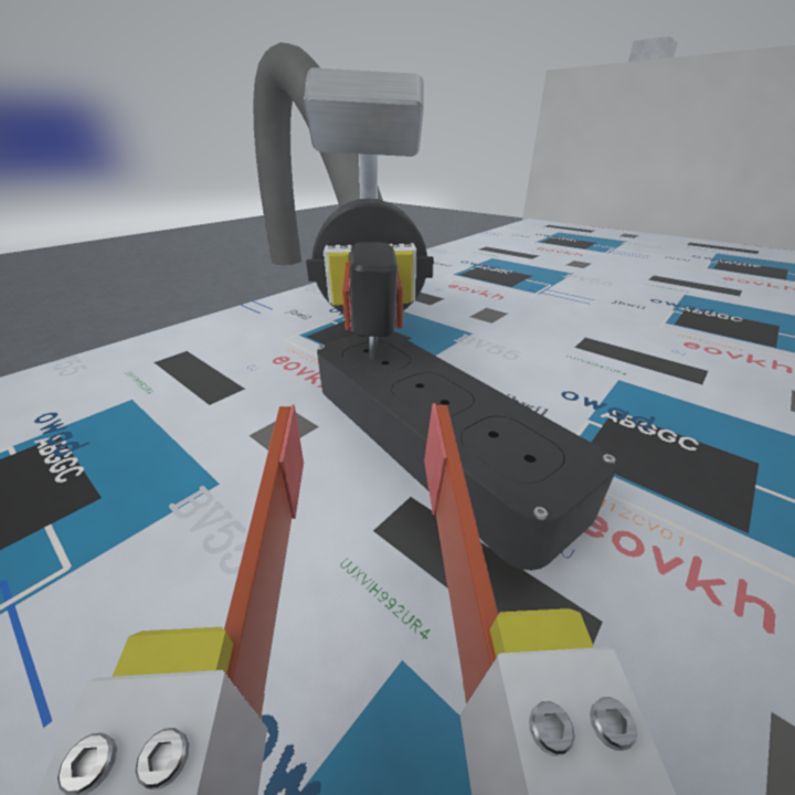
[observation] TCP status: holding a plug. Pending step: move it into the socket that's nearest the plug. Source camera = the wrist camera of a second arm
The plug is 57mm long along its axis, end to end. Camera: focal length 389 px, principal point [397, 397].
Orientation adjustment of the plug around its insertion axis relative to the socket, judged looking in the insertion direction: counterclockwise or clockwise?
counterclockwise
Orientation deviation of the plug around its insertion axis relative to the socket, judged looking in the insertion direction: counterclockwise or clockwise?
clockwise
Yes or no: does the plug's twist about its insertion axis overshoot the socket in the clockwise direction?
Yes
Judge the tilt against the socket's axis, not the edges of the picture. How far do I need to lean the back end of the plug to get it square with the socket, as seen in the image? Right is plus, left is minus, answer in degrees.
-2°
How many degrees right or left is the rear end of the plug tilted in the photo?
2° right.
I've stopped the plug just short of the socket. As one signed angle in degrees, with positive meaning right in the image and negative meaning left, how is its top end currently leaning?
2°
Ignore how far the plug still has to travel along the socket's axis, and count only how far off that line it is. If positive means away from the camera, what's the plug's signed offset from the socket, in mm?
+5 mm
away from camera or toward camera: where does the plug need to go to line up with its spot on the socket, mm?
toward camera, 5 mm
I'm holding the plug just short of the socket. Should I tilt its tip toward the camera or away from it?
Toward the camera.
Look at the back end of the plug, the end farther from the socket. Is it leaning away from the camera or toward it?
Toward it
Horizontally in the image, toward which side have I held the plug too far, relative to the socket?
The left.
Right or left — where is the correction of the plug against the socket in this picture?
Right
